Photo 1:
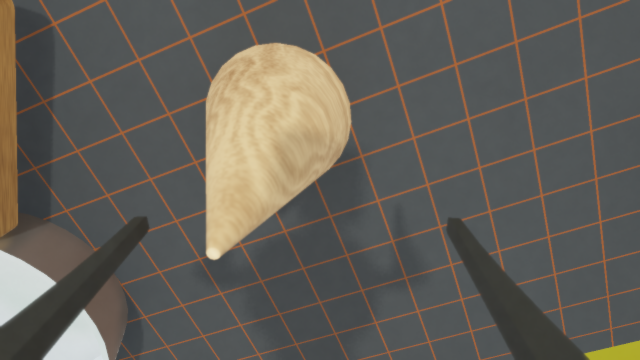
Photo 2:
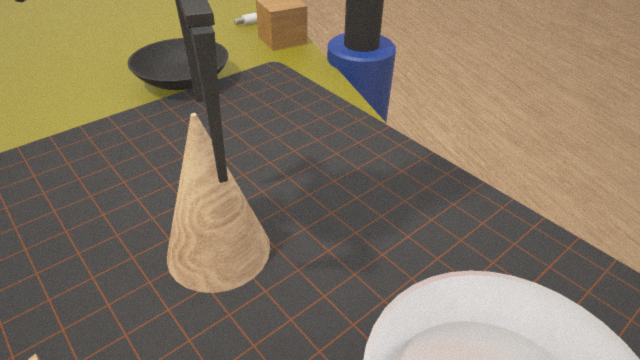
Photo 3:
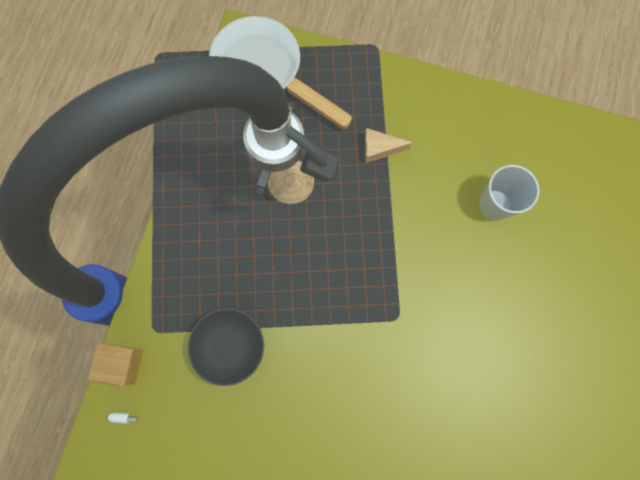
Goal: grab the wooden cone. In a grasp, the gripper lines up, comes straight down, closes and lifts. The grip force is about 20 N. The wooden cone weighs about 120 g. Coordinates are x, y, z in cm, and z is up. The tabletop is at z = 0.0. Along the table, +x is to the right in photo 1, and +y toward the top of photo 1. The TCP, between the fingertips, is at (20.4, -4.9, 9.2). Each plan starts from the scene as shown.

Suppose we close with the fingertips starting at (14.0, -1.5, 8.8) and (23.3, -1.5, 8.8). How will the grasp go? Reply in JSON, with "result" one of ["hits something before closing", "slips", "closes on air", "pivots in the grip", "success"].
{"result": "closes on air"}

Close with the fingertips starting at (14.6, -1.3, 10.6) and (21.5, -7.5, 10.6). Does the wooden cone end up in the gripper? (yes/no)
no

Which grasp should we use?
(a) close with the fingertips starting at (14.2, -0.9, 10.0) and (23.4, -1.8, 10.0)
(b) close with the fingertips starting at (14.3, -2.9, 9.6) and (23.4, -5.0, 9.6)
(b)

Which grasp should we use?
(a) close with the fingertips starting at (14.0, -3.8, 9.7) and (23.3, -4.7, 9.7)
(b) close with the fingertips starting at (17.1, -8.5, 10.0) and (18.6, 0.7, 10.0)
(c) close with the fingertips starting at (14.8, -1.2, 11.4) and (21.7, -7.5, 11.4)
(a)

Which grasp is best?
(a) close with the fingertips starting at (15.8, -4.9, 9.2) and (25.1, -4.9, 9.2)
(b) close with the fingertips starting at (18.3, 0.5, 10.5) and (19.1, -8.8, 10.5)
(b)
